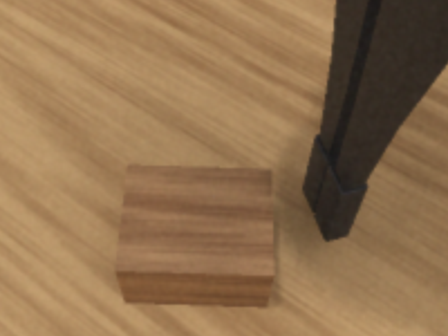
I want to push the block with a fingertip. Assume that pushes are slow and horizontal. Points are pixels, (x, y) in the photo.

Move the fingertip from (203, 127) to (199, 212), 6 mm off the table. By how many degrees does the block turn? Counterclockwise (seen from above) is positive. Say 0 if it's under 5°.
0
